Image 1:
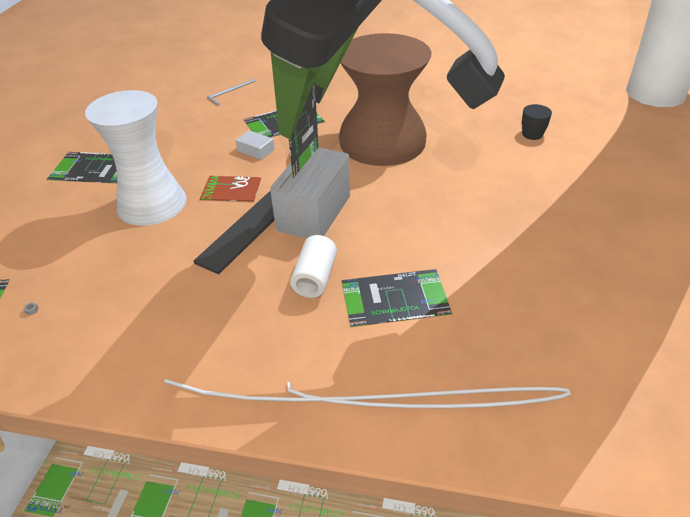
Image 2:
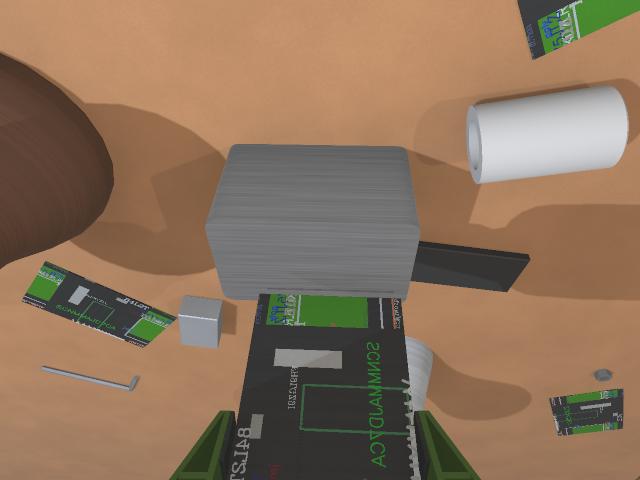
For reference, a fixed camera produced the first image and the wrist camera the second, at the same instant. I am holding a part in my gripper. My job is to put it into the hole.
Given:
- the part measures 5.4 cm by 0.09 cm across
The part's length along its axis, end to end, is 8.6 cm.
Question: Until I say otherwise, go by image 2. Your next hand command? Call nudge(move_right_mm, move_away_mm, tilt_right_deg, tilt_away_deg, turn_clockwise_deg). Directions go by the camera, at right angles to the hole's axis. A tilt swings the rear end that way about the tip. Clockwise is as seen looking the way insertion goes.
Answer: nudge(0.1, 15.1, 0, 0, -1)
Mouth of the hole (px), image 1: (292, 171)
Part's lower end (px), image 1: (306, 162)
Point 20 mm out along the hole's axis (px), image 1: (290, 154)
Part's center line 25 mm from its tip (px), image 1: (304, 139)
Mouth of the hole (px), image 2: (330, 290)
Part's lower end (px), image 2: (329, 296)
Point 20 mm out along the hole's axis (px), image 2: (328, 330)
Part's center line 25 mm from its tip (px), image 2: (327, 355)
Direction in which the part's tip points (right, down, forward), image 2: [0.04, -0.71, 0.70]
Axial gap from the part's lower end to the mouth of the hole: 14.4 mm
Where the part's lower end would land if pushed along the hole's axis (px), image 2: (330, 267)
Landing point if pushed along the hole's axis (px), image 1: (307, 175)
